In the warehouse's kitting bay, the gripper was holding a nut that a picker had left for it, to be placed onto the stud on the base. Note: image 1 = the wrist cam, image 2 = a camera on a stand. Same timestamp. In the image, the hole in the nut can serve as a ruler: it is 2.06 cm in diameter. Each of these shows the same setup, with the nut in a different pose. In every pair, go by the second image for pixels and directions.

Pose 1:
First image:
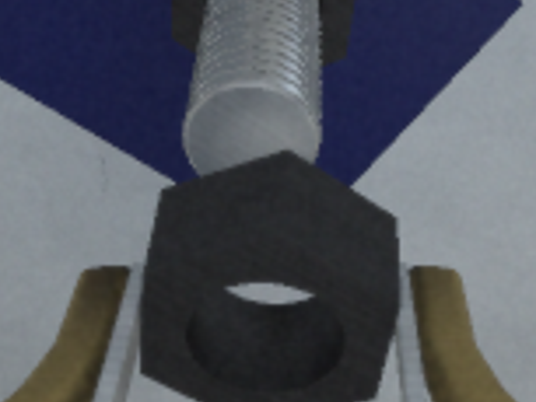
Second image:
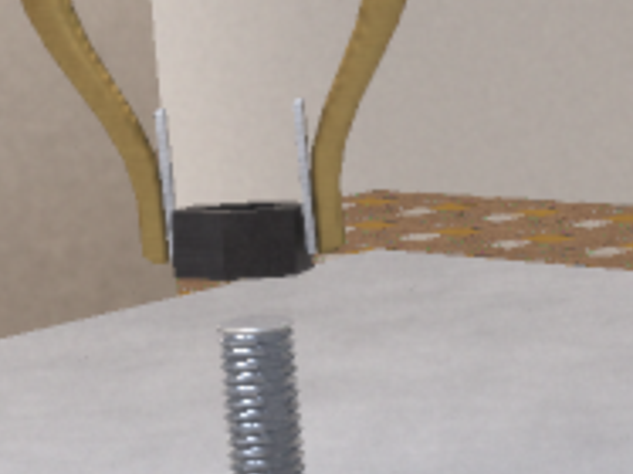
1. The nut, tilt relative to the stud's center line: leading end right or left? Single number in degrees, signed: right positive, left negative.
-2
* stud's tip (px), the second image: (254, 321)

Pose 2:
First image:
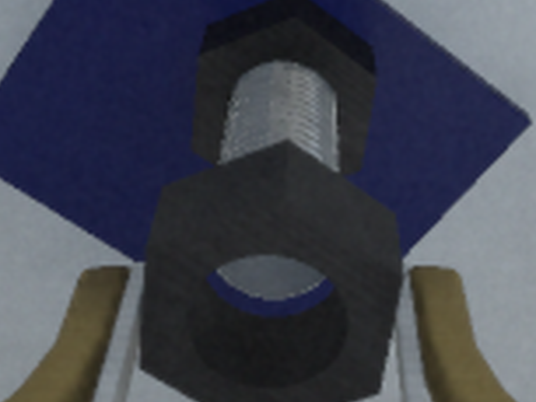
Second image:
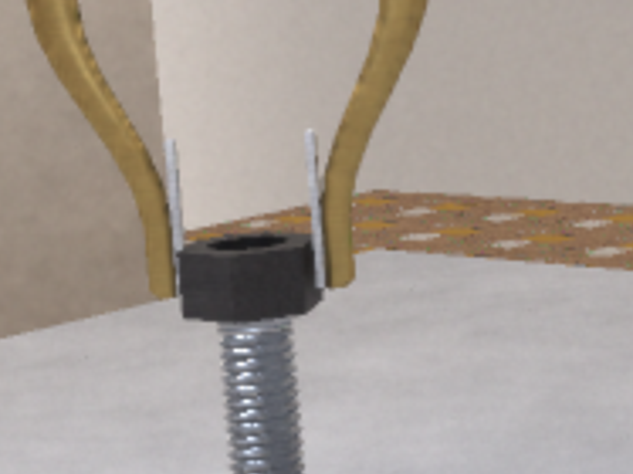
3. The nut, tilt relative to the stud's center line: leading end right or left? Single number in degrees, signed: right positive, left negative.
0
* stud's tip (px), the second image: (254, 321)

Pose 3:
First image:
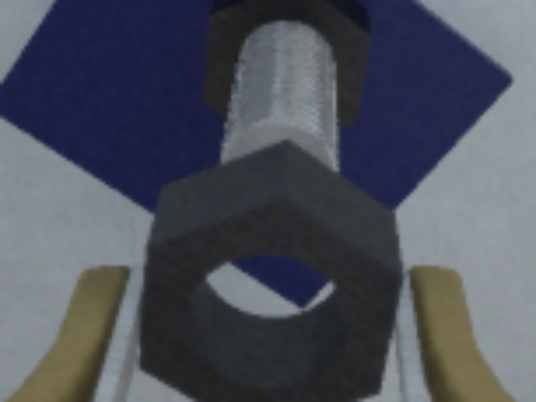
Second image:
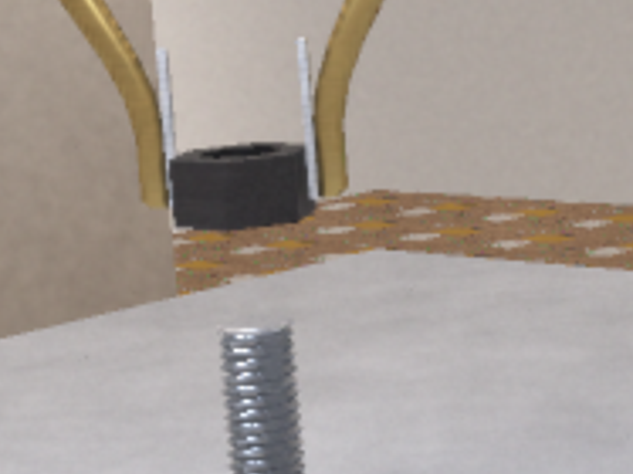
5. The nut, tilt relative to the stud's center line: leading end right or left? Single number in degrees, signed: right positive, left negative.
0
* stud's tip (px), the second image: (254, 321)

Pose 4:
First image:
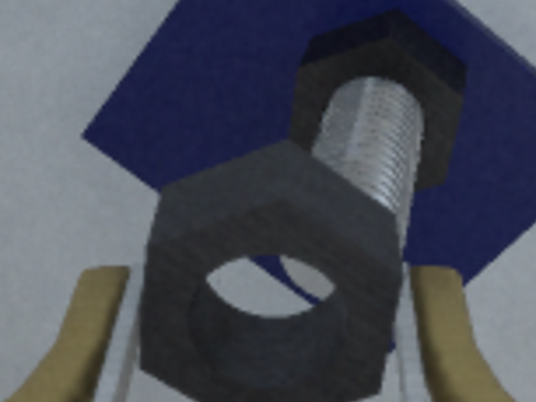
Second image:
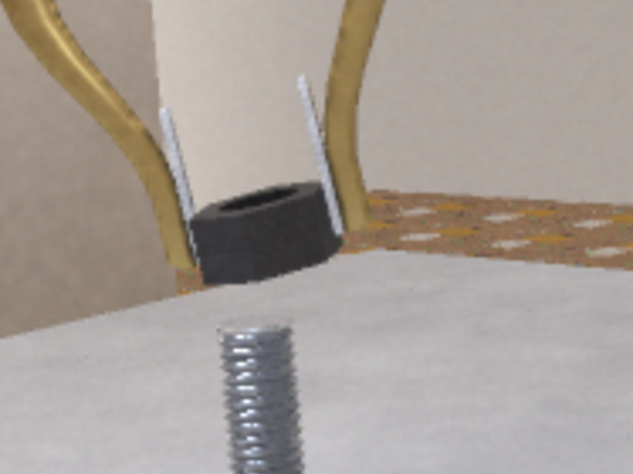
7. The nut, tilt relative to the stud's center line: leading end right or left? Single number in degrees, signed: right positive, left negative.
+9
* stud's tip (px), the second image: (254, 321)

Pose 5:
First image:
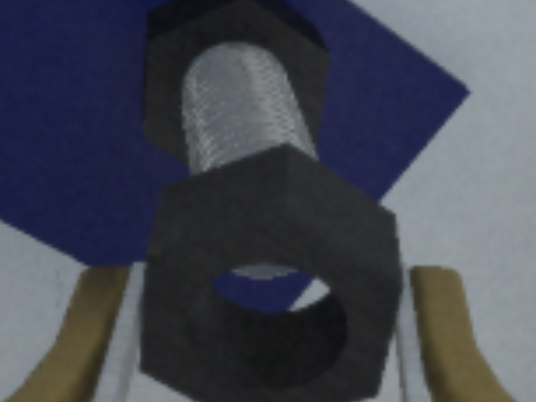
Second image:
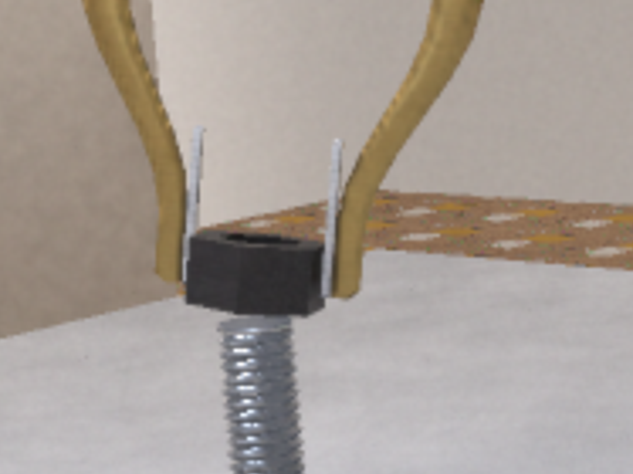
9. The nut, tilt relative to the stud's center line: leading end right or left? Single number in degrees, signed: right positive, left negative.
-10
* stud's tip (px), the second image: (254, 321)
